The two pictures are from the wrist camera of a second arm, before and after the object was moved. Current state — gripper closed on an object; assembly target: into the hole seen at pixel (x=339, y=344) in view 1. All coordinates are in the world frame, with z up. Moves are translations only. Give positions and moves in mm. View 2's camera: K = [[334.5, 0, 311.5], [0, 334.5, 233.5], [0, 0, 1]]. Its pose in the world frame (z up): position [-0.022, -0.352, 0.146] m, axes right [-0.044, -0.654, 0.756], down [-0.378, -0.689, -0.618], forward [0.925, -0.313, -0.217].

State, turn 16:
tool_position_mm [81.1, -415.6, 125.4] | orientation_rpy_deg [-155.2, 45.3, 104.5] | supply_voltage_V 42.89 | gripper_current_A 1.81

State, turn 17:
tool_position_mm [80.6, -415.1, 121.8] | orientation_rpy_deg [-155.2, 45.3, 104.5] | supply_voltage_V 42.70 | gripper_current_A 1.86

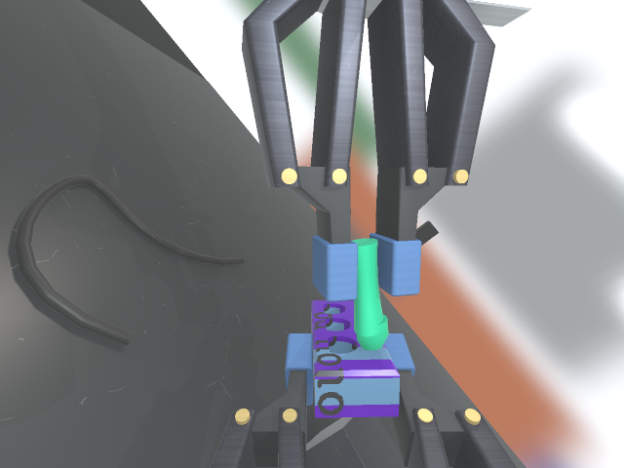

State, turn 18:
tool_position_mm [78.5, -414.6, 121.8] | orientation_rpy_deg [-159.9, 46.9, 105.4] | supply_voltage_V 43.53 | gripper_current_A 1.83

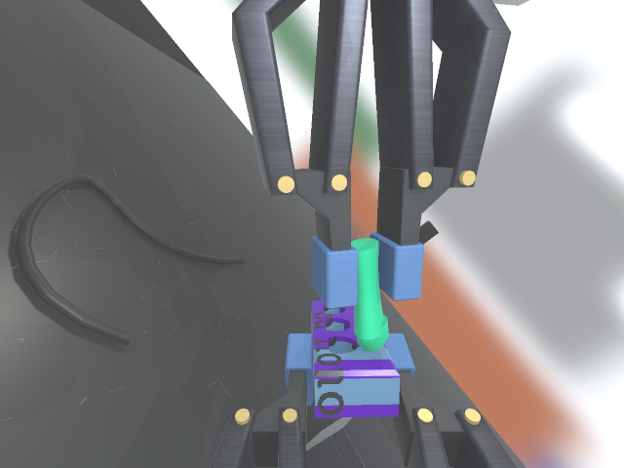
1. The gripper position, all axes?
[78.5, -414.6, 121.8]

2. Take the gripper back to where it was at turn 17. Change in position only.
[2.1, -0.5, 0.0]

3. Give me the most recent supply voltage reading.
43.53 V
